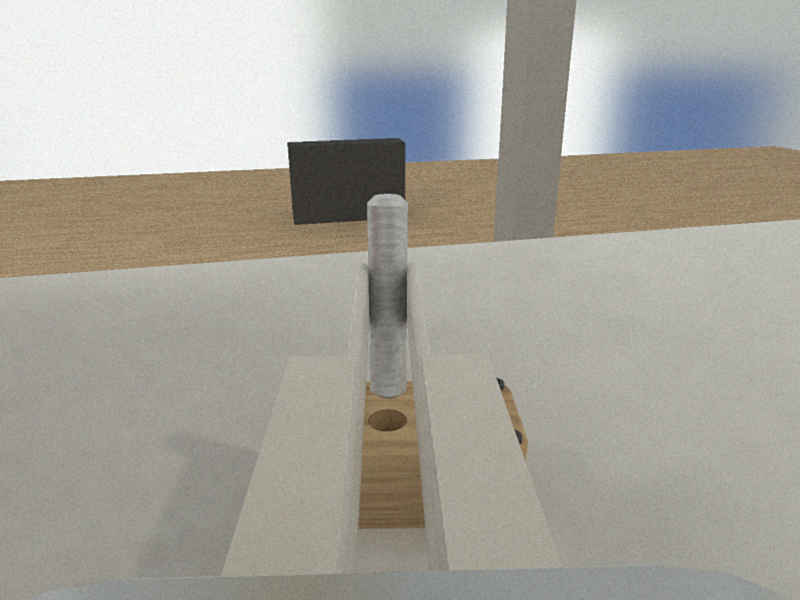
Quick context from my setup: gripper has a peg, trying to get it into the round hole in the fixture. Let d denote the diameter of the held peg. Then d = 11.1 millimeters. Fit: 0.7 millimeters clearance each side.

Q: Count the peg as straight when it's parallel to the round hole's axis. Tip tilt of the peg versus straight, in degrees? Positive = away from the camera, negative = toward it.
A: -3.6°
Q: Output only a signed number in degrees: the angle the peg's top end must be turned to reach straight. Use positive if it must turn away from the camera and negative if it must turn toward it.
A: -3.6
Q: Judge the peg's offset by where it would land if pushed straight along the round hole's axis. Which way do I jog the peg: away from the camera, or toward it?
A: away
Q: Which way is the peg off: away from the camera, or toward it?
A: toward
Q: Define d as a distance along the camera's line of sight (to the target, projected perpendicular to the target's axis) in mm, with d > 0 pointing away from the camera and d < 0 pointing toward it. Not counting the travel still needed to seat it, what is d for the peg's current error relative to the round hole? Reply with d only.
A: -3
